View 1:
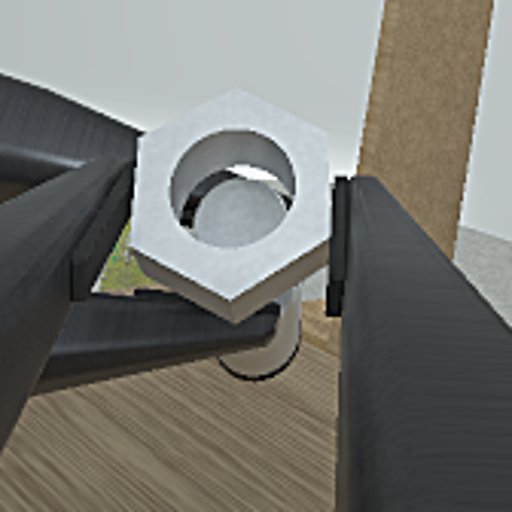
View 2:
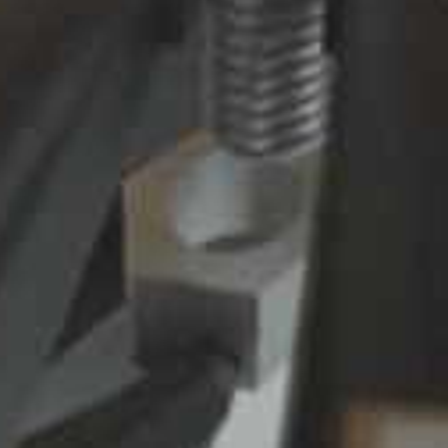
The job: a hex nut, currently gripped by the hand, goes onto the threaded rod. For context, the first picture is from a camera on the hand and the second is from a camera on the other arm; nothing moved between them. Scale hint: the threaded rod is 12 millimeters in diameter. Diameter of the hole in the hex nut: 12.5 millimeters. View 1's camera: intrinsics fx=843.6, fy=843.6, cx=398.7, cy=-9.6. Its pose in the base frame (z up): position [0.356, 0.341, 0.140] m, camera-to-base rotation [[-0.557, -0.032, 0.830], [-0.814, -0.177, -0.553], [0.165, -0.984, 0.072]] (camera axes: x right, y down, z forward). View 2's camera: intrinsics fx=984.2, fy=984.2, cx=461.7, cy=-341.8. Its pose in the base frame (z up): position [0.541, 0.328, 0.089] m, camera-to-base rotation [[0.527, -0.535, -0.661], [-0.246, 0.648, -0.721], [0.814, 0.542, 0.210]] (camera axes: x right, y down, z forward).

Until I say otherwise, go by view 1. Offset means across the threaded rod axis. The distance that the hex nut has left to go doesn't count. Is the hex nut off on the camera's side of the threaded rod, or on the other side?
the camera's side
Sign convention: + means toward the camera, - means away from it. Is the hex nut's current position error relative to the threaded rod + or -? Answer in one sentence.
The error is +.
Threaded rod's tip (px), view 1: [240, 222]
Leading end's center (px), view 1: [238, 219]
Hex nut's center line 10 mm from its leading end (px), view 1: [233, 186]
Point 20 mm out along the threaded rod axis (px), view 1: [231, 158]
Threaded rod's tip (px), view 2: [270, 116]
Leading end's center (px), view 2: [237, 197]
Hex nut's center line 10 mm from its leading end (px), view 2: [234, 283]
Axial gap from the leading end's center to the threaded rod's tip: 10 mm
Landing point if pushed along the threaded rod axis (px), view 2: [240, 110]
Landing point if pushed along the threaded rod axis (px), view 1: [242, 246]
